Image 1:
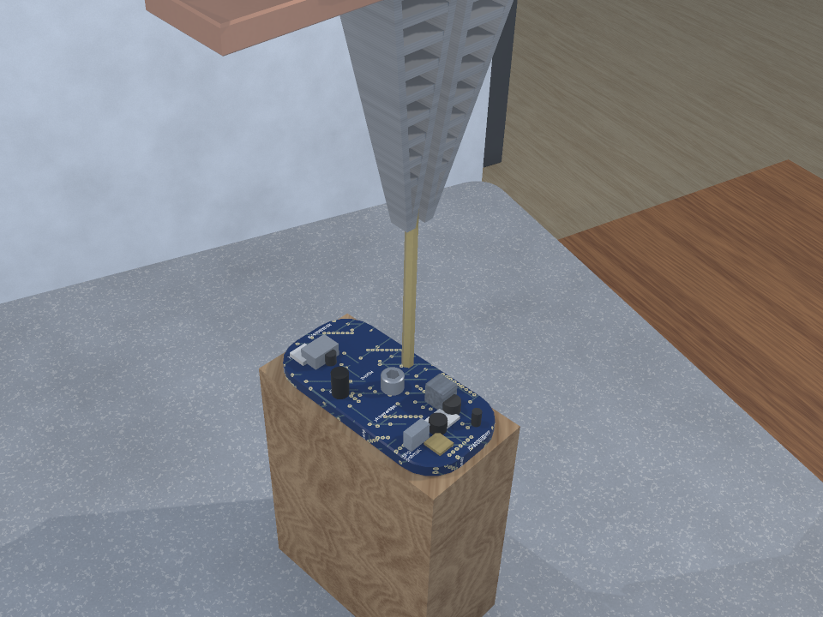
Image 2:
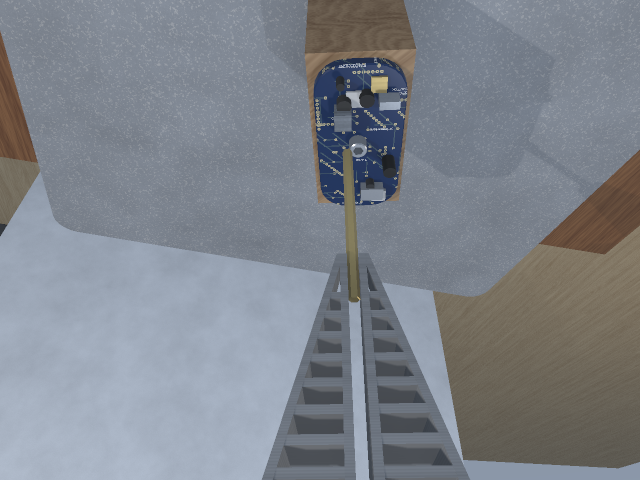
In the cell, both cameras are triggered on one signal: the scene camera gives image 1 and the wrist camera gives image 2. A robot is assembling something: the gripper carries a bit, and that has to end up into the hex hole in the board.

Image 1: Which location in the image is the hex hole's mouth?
[392, 374]

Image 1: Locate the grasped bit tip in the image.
[407, 364]

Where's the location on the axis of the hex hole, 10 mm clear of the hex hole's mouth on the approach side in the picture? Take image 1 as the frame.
[393, 350]

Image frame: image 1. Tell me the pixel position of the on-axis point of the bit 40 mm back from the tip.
[410, 261]

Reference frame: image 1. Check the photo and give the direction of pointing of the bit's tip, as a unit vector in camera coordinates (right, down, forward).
[-0.03, 0.77, 0.64]

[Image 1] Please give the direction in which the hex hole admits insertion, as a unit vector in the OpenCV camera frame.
[-0.03, 0.77, 0.64]

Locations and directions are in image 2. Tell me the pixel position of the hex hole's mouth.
[358, 151]

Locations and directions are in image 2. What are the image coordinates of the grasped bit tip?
[347, 151]

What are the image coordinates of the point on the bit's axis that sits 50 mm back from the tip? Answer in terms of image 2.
[351, 249]

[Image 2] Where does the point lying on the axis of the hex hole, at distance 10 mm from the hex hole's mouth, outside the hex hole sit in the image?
[359, 167]

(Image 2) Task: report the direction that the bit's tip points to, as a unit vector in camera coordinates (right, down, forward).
[-0.01, -0.78, 0.63]

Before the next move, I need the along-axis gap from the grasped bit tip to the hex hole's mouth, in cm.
0.26 cm

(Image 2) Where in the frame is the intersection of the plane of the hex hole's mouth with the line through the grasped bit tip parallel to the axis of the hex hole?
[347, 147]

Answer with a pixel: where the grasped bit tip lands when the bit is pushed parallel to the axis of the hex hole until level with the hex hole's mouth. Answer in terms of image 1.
[407, 370]

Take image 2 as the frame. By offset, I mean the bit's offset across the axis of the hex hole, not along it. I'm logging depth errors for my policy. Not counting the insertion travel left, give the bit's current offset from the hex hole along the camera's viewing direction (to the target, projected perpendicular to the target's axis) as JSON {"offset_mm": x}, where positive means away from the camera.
{"offset_mm": -2.3}

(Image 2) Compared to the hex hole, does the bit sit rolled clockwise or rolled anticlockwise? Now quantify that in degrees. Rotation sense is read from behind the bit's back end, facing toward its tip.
Clockwise, 1°

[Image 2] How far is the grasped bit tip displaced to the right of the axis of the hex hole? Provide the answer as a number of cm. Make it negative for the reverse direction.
-0.44
